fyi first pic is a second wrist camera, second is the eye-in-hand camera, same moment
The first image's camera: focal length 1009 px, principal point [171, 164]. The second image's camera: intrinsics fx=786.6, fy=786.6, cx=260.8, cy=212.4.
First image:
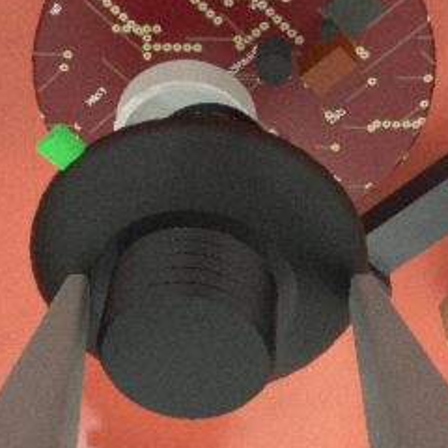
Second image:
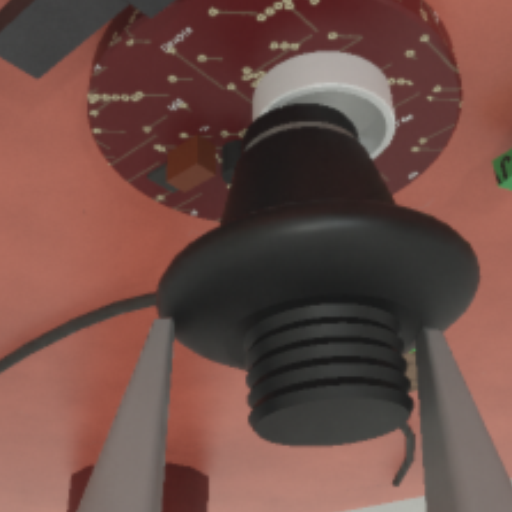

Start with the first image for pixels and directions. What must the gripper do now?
Swing the held insert's back end 3 degrees right, pivoting on its tip. Shift the held insert 5 mm left. Then guide it straight in.

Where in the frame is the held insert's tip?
[211, 151]

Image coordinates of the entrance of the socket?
[184, 145]

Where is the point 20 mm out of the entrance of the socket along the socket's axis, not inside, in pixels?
[179, 206]

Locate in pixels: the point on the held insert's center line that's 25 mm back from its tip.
[201, 229]

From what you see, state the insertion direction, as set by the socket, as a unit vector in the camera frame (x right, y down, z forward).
[0.06, -0.57, 0.82]

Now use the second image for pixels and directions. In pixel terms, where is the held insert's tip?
[298, 139]

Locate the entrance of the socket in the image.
[324, 133]

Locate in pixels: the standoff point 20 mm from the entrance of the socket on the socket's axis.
[331, 217]

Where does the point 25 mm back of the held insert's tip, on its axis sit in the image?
[311, 249]

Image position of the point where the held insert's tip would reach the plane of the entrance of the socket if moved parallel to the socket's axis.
[298, 132]

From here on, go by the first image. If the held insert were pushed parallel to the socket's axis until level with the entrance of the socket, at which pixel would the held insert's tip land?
[211, 146]
